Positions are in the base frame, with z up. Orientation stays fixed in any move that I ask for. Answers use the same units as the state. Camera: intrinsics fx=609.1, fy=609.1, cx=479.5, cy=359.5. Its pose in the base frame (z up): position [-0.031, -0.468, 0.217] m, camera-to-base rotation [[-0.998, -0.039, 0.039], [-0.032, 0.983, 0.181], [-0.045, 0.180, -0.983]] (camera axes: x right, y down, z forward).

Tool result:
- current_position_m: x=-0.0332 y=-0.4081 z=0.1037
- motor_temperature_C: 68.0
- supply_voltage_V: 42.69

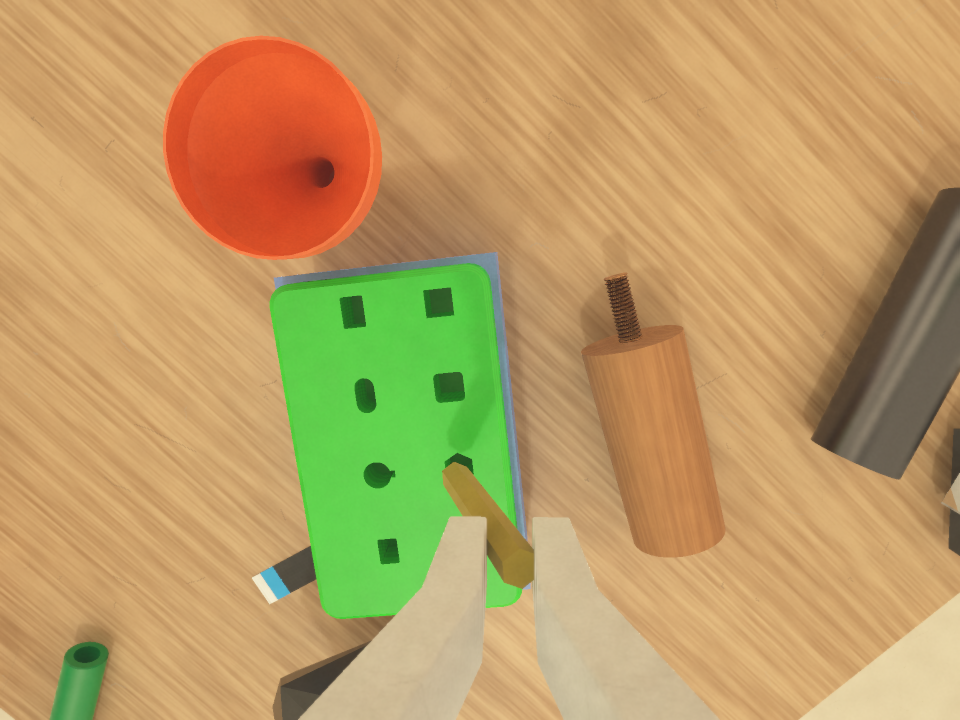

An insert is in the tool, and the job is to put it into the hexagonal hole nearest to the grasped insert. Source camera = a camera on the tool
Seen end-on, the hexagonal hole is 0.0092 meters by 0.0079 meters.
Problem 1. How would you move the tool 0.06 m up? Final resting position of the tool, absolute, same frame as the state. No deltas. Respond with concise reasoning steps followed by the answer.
Now at x=-0.0332 y=-0.4081 z=0.1037
Move by x=0.0000 y=0.0000 z=0.0600
x: -0.0332 + 0.0000 = -0.0332
y: -0.4081 + 0.0000 = -0.4081
z: 0.1037 + 0.0600 = 0.1637
Answer: x=-0.0332 y=-0.4081 z=0.1637

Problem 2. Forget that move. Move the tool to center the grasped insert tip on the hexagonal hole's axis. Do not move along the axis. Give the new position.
x=-0.0335 y=-0.4065 z=0.1037
